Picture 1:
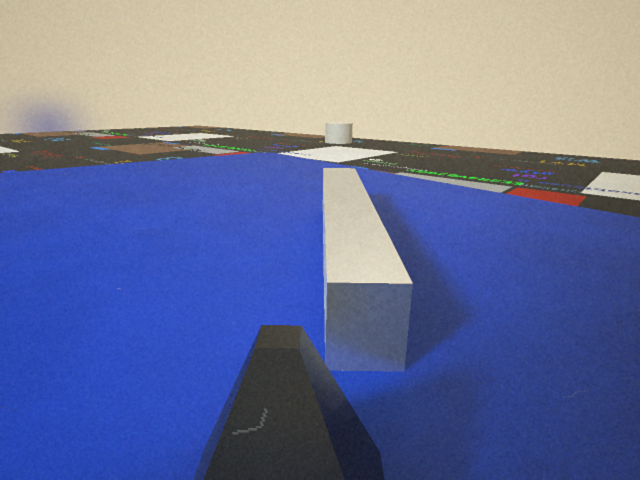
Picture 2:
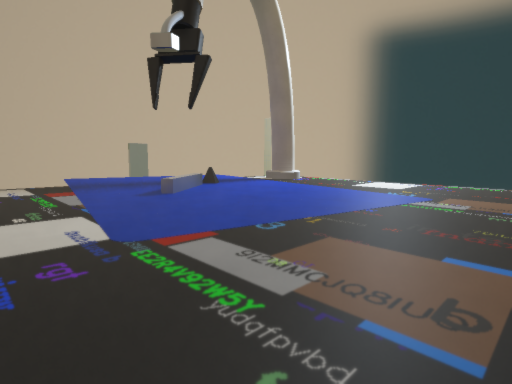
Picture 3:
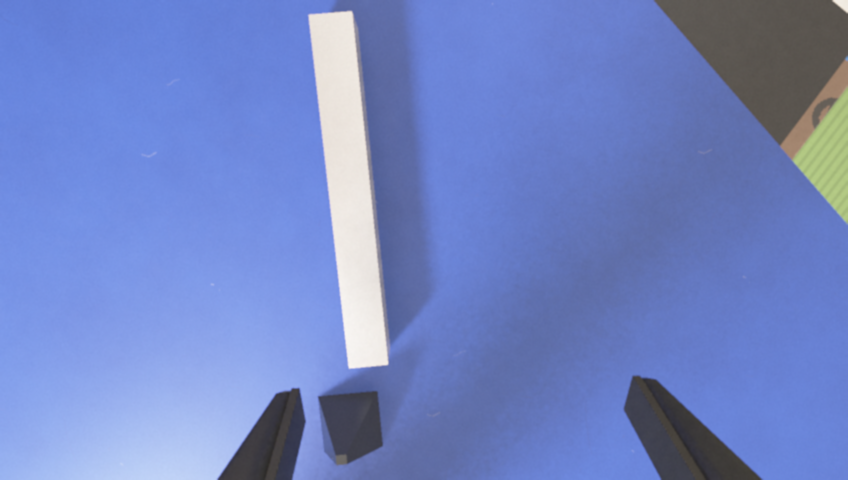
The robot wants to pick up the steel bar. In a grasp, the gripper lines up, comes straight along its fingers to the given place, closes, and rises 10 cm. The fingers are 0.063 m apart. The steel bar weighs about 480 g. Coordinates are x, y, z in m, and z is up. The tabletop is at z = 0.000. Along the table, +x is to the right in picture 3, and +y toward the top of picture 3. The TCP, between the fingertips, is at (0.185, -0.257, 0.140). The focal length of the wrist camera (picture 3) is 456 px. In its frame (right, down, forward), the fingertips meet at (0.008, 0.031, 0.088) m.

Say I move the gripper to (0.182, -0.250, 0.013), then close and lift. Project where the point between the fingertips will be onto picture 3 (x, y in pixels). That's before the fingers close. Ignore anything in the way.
(426, 254)

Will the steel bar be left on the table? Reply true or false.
true

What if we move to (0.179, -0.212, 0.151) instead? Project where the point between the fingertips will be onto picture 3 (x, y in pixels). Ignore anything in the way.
(442, 160)

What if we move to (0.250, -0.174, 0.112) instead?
(730, 0)
